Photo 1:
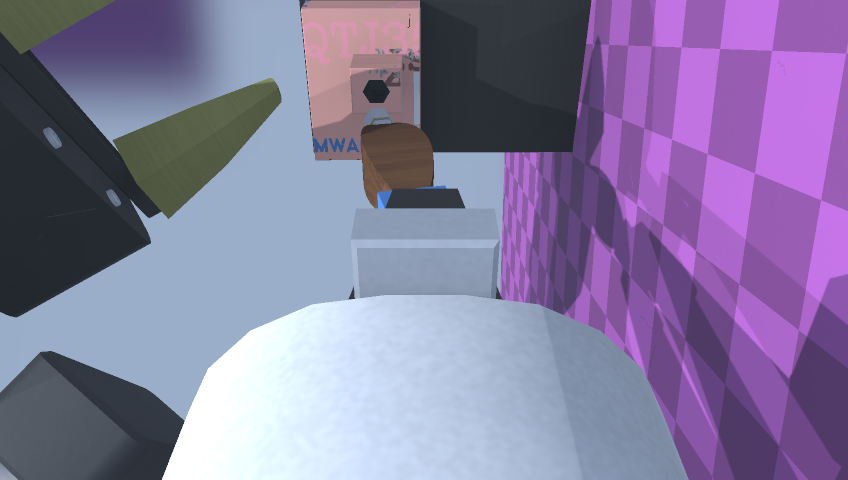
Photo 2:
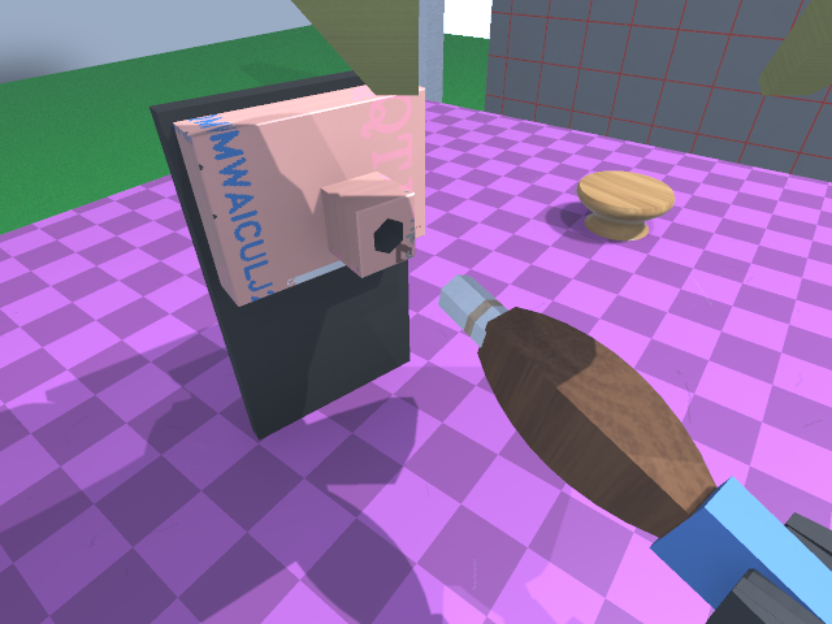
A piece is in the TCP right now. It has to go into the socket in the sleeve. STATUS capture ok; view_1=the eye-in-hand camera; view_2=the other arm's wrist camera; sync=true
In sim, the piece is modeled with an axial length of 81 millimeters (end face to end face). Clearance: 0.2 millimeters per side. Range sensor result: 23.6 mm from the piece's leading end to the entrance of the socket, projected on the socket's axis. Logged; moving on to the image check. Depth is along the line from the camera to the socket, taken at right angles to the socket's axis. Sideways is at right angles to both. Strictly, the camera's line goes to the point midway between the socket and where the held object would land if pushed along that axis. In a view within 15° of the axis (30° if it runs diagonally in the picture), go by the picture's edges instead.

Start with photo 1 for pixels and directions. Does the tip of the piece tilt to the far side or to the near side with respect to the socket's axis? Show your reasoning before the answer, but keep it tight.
Tip at (377, 119)
30 mm back along its center line: (394, 159)
If it were straight, that would be at (371, 162)
The difference has a component of 4.8 px to the near side
At about 3.35 px/mm, that's 4.8 / 3.35 = 1.4 mm
Its tail end leans asin(1.4 / 30) = 3° that way, so its tip points to the far side
Final answer: Far side

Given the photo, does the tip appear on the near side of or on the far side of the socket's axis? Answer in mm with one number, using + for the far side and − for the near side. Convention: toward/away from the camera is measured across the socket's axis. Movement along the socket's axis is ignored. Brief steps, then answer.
Photo 1: tip at (377, 119), socket at (376, 91)
Photo 2: tip at (453, 289), socket at (388, 236)
Let g be the gap along the axis, d the offset away from photo 1's camera, and s the offset to the right in photo 1
s ≈ 1.7 mm
In photo 1 it looks 8.3 mm out along the axis: 0.35 g + 0.94 d - 0.01 s = 8.3
In photo 2 it looks 16.8 mm out along the axis: 0.69 g - 0.59 d + 0.42 s = 16.8
Solving: g = 23.4 mm, d = 0.1 mm
Final answer: +0.1

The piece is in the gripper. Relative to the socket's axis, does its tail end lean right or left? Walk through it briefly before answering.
Tip at (377, 119)
30 mm back along its center line: (394, 159)
If it were straight, that would be at (371, 162)
The difference has a component of 22.0 px right
At about 3.71 px/mm, that's 22.0 / 3.71 = 5.9 mm
Its tail end leans asin(5.9 / 30) = 11° that way, so its tip points left
Final answer: Right

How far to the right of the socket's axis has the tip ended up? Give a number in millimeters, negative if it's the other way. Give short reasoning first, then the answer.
Tip at (377, 119), socket at (376, 91)
Gap along the axis ≈ 23.6 mm
Pushed straight in, it lands at (381, 92)
Its miss has a component of 5.0 px right
Scale that way ≈ 2.99 px/mm
Offset = 5.0 / 2.99 = 1.7 mm
Final answer: +1.7

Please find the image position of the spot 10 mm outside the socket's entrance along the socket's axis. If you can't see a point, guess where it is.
(374, 102)

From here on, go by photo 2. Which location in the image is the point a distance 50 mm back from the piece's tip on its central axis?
(659, 486)

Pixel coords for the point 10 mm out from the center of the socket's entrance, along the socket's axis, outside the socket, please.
(414, 254)

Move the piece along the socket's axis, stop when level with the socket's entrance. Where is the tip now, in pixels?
(387, 243)

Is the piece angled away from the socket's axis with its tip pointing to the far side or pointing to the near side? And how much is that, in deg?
Near side, 9°
